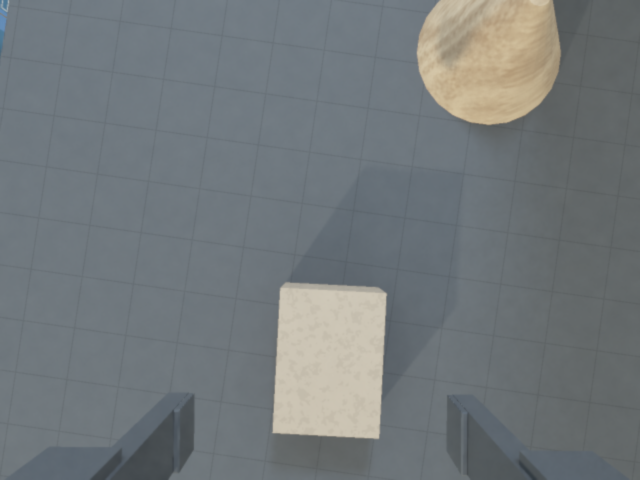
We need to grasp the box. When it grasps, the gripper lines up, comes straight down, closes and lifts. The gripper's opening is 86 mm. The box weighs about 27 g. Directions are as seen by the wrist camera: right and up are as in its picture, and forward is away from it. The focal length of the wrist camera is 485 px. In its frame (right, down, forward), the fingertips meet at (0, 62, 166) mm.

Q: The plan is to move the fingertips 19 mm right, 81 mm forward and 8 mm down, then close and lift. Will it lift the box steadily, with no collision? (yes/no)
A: yes

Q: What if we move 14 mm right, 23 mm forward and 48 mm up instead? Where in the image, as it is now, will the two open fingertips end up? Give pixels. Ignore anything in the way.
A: (244, 275) and (466, 277)

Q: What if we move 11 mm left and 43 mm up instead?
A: (162, 294) and (414, 296)

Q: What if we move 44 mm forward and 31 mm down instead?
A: (221, 454) and (419, 456)
